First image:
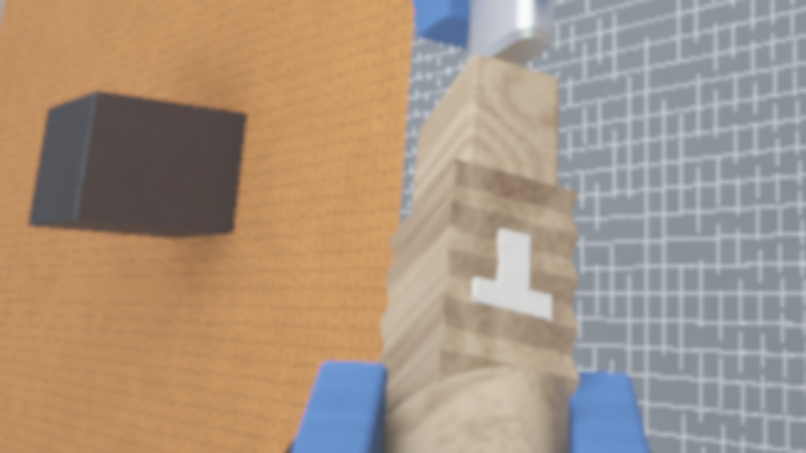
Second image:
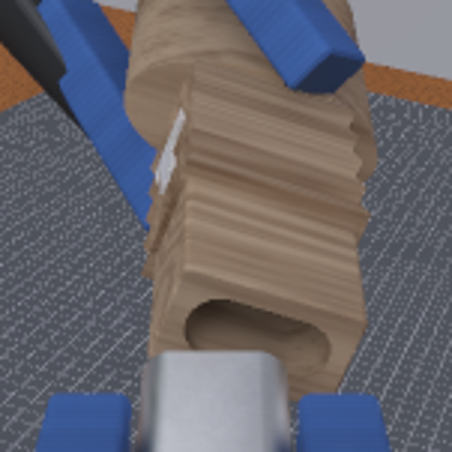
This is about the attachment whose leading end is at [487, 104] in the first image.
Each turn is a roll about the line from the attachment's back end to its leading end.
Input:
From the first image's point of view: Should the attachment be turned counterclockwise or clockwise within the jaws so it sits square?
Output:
Counterclockwise

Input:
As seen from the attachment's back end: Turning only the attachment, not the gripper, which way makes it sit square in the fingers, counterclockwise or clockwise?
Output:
Counterclockwise
